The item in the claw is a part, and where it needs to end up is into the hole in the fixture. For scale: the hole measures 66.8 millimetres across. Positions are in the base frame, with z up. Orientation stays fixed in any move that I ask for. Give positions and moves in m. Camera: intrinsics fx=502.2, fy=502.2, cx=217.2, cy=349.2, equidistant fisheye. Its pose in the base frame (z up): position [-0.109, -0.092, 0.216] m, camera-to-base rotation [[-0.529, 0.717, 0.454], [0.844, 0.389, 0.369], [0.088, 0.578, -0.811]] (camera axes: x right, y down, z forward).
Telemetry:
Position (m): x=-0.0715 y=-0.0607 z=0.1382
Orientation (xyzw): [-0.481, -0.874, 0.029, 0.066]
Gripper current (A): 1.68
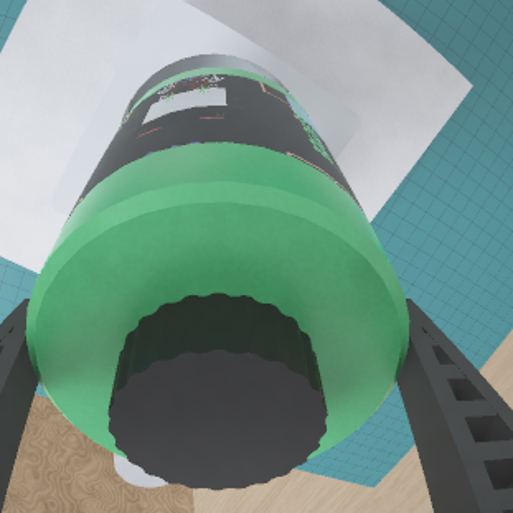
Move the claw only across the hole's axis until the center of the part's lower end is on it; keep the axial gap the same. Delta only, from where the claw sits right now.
x=-0.0013 y=-0.0002 z=0.0000
